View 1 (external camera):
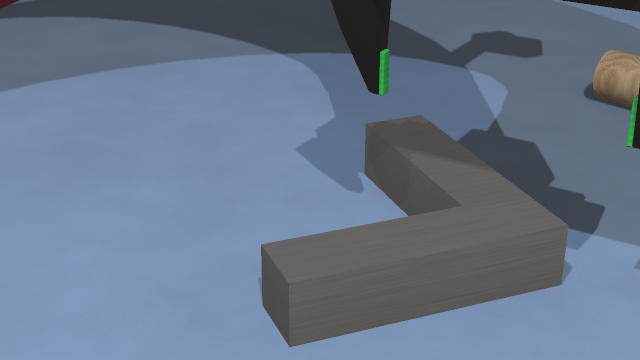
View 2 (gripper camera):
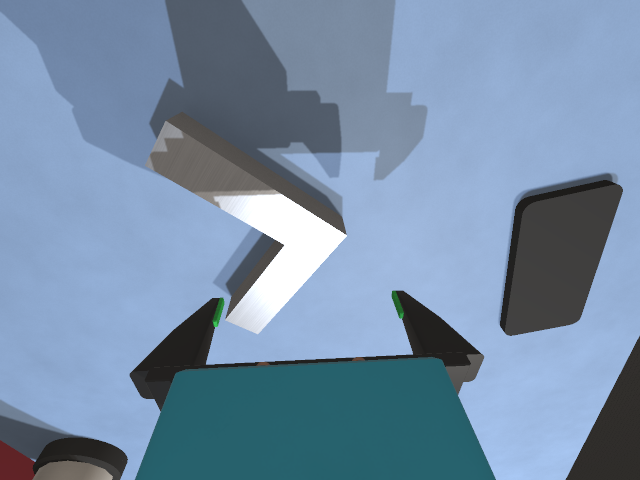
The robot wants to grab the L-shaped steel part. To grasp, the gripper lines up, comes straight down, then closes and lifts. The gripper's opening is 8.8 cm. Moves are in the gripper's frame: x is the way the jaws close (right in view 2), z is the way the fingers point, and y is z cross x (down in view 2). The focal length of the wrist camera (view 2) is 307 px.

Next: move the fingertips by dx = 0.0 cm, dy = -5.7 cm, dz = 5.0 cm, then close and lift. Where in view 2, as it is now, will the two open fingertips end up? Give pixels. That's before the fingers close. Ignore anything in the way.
(226, 161) and (382, 158)

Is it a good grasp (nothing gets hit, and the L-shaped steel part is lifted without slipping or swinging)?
No
